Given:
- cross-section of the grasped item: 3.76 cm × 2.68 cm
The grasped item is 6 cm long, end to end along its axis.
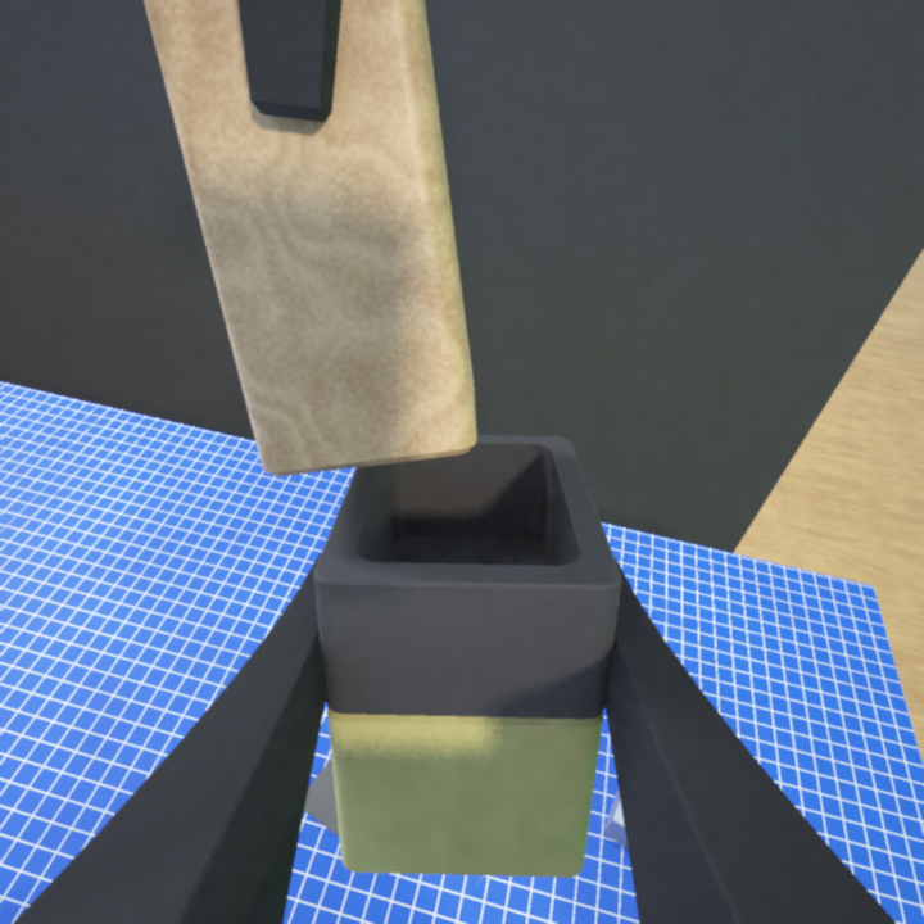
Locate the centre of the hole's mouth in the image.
(468, 492)

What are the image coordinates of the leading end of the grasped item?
(385, 424)

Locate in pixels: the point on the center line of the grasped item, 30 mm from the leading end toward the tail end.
(347, 208)

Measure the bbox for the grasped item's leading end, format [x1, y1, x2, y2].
[269, 386, 470, 478]

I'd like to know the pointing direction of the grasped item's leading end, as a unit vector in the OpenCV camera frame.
[0.13, 0.93, 0.34]

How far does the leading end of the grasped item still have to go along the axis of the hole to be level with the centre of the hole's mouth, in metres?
0.0093 m

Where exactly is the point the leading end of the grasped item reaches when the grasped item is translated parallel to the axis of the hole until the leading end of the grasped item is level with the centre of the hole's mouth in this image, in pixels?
(388, 481)

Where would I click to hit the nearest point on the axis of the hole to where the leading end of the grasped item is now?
(469, 433)

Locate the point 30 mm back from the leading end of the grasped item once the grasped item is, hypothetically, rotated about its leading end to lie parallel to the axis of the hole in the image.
(377, 206)

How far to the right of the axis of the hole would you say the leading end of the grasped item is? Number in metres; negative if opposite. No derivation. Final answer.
-0.0122

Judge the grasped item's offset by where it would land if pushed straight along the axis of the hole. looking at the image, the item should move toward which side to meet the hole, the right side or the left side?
the right side

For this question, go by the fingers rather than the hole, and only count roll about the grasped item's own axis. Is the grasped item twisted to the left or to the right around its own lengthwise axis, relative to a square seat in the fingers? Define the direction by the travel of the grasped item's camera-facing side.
right

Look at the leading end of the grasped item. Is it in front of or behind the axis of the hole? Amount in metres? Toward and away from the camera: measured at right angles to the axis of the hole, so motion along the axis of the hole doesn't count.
behind, 0.0041 m

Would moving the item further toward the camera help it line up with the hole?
Yes

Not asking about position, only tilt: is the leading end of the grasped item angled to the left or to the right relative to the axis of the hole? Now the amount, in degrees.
right, 8°

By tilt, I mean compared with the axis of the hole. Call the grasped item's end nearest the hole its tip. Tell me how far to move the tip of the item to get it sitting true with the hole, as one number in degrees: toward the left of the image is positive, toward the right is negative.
8°

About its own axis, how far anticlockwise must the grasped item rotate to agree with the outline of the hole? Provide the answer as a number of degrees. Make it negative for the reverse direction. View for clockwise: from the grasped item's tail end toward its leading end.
-1

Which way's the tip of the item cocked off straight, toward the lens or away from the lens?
Toward

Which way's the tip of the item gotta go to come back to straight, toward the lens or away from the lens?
Away

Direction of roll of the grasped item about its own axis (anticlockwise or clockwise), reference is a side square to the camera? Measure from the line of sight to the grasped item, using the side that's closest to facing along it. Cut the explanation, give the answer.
clockwise
